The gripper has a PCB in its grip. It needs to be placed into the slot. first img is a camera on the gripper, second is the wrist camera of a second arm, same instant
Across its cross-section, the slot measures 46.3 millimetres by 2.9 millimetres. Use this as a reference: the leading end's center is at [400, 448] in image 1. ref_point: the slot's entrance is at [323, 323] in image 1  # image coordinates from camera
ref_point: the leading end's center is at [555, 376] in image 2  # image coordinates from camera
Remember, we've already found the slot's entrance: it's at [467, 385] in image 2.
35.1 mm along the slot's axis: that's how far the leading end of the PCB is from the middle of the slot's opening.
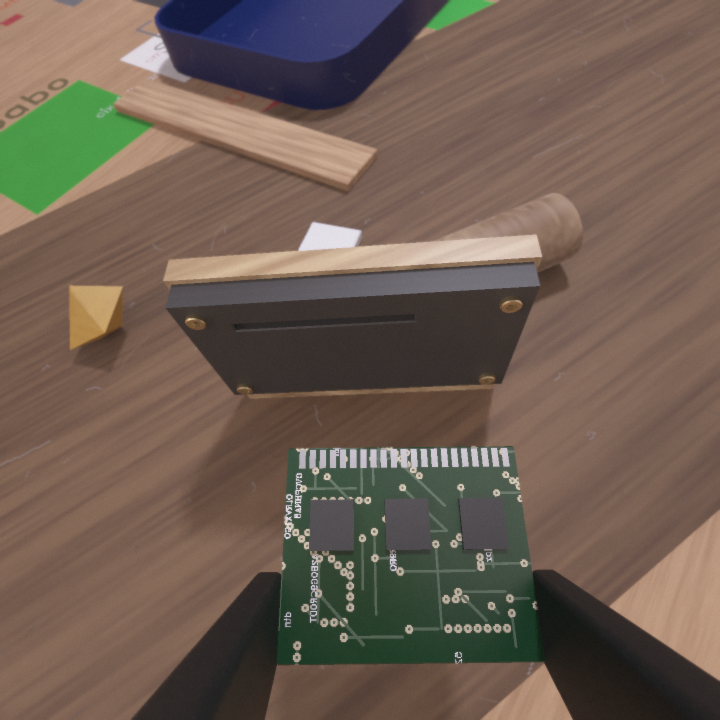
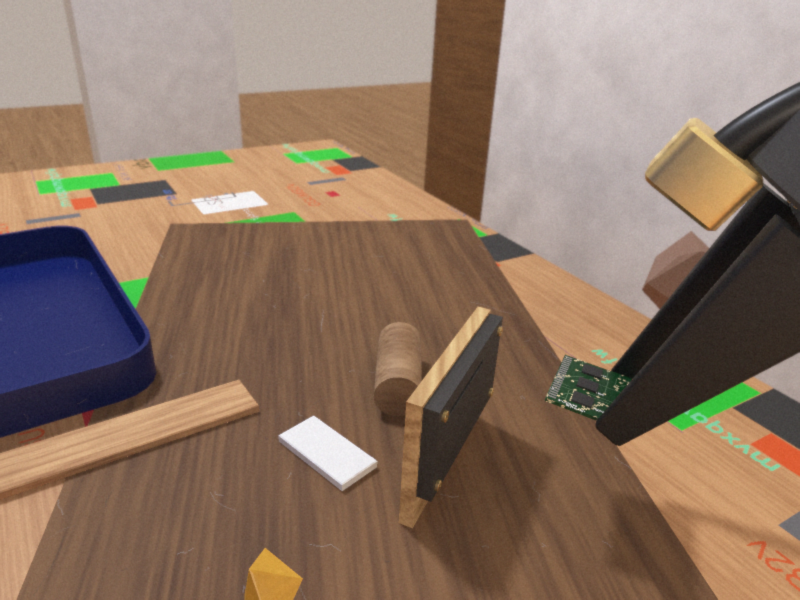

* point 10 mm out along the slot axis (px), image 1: [321, 357]
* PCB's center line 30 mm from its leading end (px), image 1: [408, 619]
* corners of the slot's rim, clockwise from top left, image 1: [232, 324], [415, 314], [414, 321], [236, 331]
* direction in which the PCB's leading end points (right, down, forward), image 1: [-0.01, -0.92, 0.40]
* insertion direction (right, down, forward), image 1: [0.00, -0.87, 0.49]
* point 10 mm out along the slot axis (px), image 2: [488, 391]
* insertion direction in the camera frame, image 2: [-0.91, -0.24, 0.35]
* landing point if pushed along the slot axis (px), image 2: [481, 355]
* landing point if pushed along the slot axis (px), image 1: [394, 306]
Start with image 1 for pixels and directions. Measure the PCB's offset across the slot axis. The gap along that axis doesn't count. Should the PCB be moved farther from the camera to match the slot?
Yes
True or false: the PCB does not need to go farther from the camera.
False
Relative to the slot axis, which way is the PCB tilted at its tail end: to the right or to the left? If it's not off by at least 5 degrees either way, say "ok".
ok
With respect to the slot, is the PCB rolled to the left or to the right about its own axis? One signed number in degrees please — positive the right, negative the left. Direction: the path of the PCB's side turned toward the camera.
5.4
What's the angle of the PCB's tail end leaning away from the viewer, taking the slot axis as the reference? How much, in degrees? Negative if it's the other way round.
5.9
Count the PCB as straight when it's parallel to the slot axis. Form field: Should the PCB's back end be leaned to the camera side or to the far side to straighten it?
The back end should be leaned 5.9° to the camera side.
